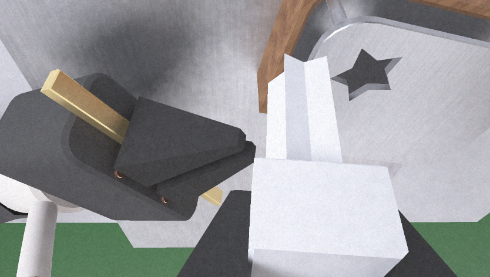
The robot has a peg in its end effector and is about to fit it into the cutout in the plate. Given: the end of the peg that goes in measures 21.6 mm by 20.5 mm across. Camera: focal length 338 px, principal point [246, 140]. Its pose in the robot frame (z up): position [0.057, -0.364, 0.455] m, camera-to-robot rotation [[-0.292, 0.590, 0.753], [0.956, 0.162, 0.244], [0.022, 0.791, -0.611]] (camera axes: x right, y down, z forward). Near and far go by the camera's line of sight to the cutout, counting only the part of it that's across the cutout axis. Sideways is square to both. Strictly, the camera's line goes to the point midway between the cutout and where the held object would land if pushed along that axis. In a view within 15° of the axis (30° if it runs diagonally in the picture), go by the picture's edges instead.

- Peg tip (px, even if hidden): [300, 75]
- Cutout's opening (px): [366, 76]
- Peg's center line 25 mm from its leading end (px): [304, 130]
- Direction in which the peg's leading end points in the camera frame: [0.06, -0.77, 0.64]
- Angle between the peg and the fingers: 0 degrees
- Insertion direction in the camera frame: [-0.02, -0.79, 0.61]
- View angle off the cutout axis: 46 degrees

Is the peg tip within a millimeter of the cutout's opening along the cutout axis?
No
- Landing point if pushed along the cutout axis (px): [296, 53]

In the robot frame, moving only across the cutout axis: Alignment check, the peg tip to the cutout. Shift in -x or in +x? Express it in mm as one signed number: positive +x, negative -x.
2.6

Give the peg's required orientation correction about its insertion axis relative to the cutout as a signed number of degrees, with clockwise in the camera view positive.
12°

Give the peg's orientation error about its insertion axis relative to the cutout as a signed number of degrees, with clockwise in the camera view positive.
-12°

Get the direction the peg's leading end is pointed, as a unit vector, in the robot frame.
[0.01, 0.09, -1.00]

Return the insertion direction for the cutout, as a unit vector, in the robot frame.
[0.00, 0.00, -1.00]

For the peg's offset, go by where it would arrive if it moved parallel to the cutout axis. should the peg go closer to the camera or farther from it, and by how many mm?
farther from the camera, 21.5 mm

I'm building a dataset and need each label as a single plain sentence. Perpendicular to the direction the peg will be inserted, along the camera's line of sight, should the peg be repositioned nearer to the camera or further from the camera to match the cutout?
It should be repositioned further from the camera.

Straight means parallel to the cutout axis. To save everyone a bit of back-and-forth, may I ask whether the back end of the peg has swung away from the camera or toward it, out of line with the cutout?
Toward

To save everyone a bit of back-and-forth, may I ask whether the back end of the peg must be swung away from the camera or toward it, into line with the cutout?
Away

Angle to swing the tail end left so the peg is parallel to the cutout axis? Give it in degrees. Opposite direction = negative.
-3

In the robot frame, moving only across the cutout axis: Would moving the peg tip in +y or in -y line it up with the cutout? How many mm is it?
+y, 30.6 mm
